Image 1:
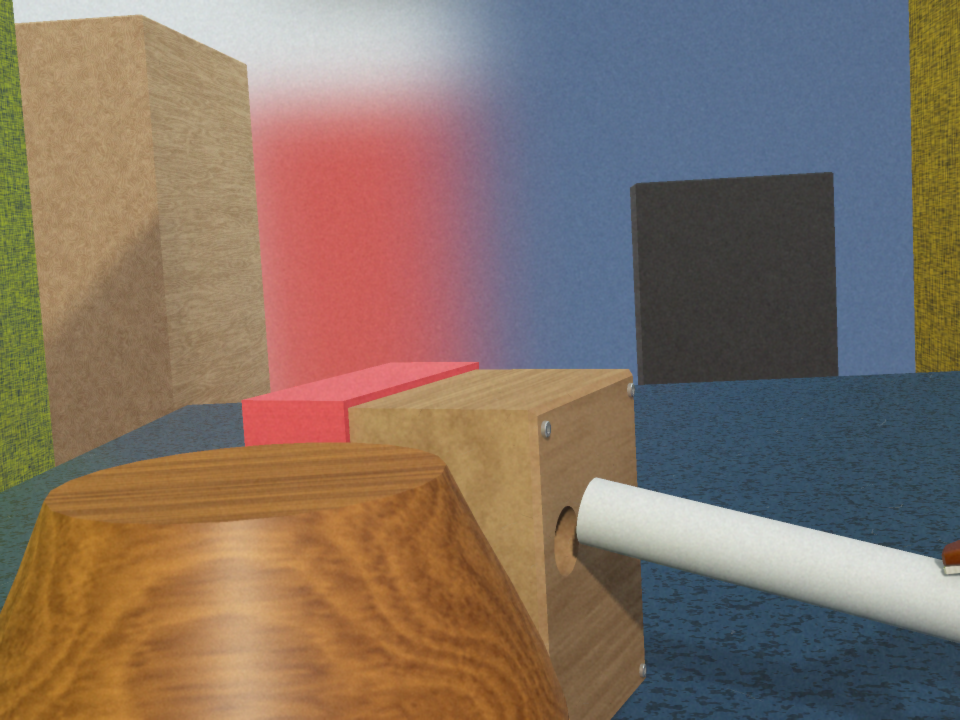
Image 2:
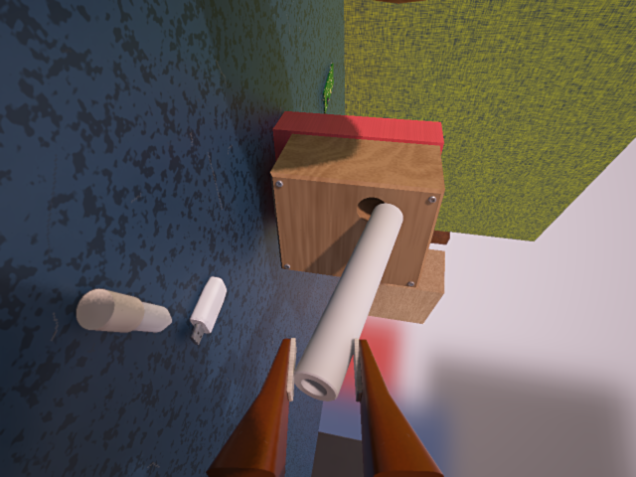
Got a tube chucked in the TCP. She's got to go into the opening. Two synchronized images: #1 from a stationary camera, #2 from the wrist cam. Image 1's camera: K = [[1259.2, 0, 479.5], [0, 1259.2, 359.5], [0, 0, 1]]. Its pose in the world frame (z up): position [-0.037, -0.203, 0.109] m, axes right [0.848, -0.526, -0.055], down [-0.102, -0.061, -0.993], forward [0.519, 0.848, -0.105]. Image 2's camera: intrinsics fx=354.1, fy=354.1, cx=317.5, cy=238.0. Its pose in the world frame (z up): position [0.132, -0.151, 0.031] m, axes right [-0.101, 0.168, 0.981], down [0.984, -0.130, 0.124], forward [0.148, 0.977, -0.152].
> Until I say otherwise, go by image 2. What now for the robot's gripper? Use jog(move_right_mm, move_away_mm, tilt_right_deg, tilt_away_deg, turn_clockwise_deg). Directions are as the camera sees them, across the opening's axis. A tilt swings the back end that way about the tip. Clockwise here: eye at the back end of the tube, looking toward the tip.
jog(-8.7, 2.2, 11, 1, 0)
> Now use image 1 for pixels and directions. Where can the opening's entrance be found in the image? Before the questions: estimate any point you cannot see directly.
[566, 541]
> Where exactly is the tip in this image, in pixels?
[589, 510]
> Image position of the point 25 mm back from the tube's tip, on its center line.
[686, 535]
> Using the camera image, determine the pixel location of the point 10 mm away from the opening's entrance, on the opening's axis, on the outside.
[604, 543]
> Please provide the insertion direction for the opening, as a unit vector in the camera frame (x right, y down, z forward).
[-0.91, 0.01, 0.42]
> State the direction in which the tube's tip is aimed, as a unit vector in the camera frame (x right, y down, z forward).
[-0.90, -0.19, 0.40]
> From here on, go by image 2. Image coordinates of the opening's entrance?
[372, 210]
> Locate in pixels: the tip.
[387, 216]
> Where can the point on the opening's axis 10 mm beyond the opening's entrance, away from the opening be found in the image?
[370, 221]
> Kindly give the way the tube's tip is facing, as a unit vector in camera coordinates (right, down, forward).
[0.38, -0.61, 0.70]
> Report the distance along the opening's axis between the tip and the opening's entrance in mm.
7.3 mm
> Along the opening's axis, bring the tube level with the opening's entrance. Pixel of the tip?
[388, 208]
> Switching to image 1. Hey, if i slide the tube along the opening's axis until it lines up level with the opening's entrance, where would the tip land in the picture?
[562, 509]
